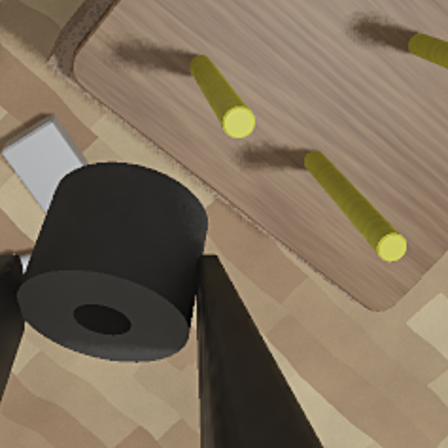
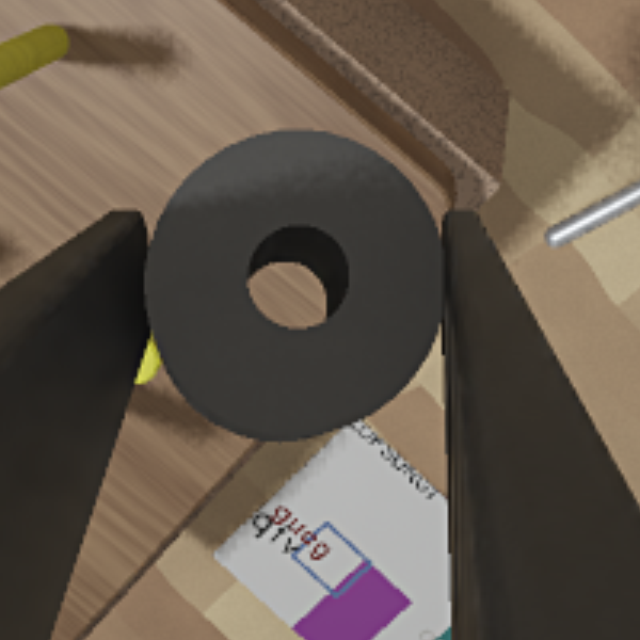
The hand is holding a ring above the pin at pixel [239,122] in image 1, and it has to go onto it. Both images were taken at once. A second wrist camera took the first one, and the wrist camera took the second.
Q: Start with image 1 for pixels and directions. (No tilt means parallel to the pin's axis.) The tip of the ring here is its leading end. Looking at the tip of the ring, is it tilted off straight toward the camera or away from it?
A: Toward

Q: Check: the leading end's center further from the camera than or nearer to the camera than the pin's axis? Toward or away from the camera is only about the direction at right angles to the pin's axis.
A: further

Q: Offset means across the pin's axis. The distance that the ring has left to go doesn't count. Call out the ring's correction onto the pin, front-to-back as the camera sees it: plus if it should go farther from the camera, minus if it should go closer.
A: -5.8 mm

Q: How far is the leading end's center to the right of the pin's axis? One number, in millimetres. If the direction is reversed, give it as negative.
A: -23.8

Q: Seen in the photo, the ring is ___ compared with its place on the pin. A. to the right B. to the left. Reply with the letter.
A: B

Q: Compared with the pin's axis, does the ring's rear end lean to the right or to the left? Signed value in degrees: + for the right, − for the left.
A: -22.9
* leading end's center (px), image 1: (131, 213)
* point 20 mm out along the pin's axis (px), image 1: (261, 155)
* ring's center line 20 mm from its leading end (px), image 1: (103, 314)
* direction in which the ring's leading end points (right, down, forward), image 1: [0.17, -0.71, 0.68]
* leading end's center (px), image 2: (283, 305)
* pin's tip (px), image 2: (133, 360)
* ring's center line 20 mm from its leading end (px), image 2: (298, 277)
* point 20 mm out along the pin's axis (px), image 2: (68, 447)
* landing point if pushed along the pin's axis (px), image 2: (304, 265)
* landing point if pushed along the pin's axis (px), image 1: (129, 190)

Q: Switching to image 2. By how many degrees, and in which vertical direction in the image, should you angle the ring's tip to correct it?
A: 30.0° up

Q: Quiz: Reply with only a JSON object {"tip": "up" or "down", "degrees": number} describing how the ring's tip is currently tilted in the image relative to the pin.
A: {"tip": "down", "degrees": 30.0}

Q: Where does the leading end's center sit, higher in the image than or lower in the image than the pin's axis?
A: higher
